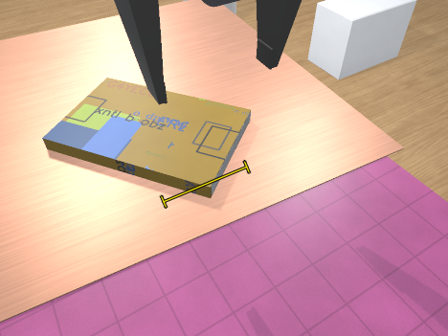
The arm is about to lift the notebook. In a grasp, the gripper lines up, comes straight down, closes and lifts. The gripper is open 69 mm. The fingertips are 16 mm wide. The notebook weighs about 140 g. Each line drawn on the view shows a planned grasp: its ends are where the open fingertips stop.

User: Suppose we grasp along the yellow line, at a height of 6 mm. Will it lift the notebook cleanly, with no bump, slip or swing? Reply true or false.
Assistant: false
